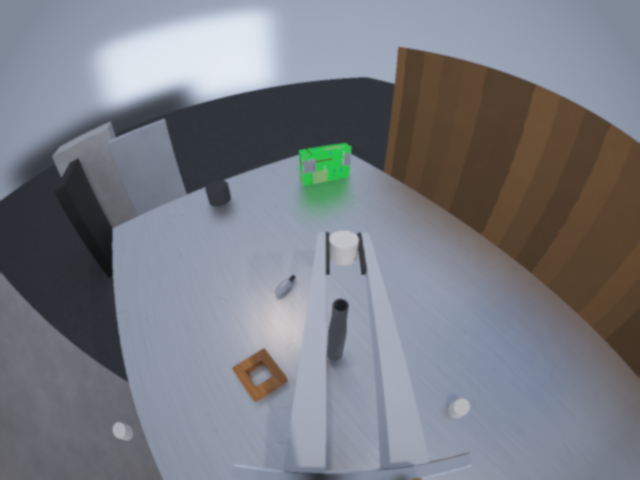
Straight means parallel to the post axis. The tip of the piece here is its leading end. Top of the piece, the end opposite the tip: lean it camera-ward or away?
Camera-ward

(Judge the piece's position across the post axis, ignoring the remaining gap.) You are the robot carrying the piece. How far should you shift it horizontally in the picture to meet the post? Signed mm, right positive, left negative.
+1.5 mm

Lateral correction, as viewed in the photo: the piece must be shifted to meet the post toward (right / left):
Right

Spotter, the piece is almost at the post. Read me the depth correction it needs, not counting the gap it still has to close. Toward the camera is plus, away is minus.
+8.8 mm
